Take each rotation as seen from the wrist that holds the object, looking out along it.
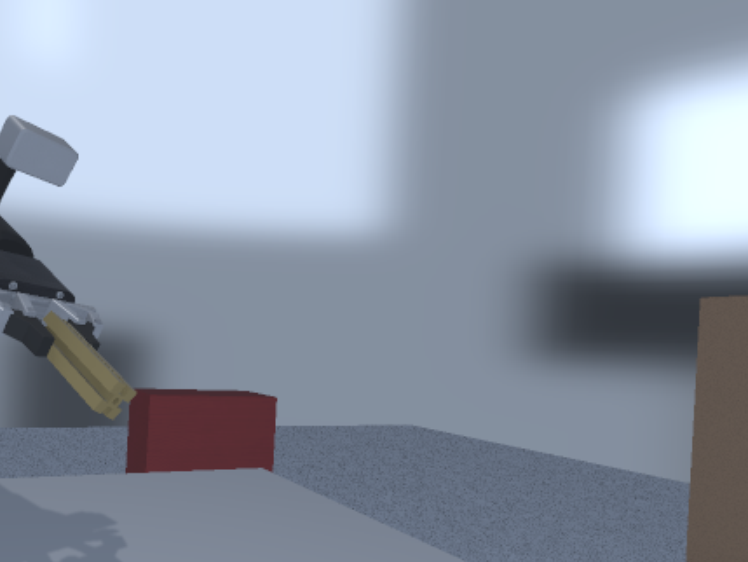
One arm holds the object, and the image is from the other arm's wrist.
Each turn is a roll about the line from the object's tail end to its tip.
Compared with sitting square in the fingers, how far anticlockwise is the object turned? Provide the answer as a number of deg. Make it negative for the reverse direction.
22
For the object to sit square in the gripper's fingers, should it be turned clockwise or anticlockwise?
clockwise
